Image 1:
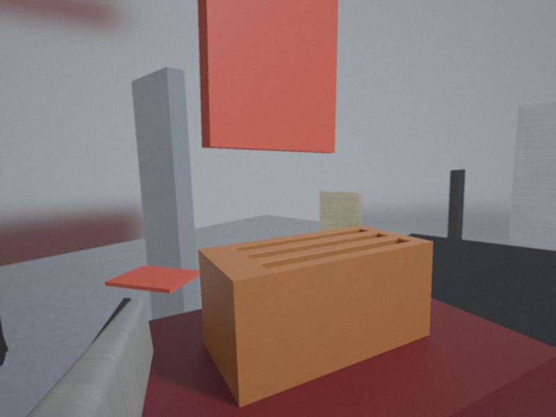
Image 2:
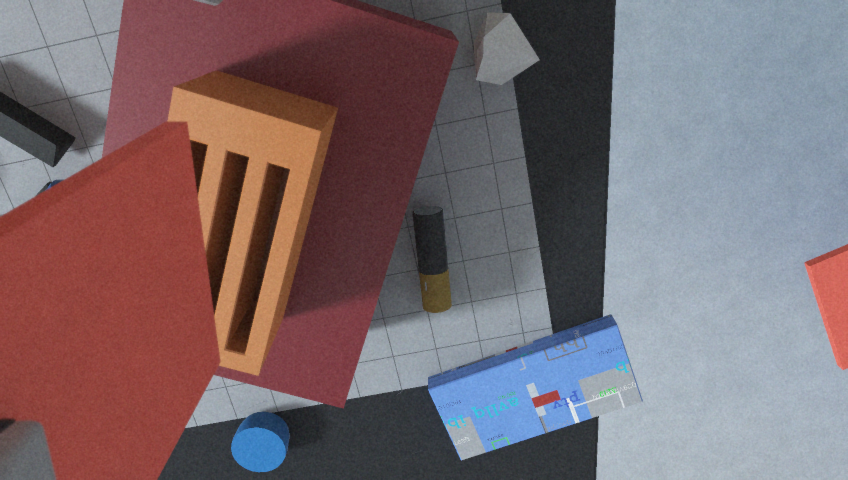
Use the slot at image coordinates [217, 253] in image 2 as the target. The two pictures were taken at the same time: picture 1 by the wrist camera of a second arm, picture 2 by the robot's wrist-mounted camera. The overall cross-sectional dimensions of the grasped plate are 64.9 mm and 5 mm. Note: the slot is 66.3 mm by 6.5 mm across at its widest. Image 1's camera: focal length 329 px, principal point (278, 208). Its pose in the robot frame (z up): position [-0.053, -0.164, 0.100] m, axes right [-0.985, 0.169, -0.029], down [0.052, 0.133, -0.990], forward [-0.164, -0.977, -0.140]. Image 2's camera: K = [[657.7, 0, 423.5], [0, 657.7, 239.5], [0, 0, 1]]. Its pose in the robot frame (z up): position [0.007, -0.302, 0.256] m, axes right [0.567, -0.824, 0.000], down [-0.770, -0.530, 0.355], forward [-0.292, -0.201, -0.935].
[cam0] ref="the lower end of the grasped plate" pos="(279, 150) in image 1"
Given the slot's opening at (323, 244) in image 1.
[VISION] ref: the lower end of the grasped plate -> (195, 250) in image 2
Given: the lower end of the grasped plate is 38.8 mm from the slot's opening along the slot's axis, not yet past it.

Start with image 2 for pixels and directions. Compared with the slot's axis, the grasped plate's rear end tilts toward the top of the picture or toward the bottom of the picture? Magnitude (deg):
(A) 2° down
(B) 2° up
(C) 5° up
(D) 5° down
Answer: A

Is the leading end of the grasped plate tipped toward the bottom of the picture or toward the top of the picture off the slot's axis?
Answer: Up

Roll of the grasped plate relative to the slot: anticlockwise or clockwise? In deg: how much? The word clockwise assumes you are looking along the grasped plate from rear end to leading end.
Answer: Anticlockwise, 17°

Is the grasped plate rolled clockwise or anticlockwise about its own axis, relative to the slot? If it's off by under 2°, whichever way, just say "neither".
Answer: Anticlockwise

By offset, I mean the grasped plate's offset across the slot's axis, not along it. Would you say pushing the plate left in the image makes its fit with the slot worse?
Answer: No

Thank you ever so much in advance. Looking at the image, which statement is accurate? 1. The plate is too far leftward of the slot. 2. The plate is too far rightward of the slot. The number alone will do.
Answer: 2

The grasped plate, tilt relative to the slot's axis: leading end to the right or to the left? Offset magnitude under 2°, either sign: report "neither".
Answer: neither

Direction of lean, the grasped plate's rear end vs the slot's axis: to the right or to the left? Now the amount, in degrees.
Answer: Left, 1°

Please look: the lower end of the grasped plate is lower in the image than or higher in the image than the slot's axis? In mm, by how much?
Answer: Higher, 16 mm
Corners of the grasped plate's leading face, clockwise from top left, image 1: (201, 147), (210, 147), (334, 152), (325, 153)
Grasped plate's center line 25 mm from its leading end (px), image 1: (279, 83)
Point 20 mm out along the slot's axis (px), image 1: (322, 196)
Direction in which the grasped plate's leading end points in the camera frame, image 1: [0.00, 0.99, 0.13]
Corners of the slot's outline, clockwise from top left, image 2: (227, 151), (248, 157), (207, 344), (188, 339)
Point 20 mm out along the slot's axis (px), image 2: (196, 279)
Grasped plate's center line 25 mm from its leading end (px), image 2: (156, 296)
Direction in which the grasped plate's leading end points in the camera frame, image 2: [0.01, -0.38, 0.92]
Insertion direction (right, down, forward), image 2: [0.00, -0.35, 0.93]
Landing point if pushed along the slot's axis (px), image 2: (236, 203)
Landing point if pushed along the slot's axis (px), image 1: (282, 249)
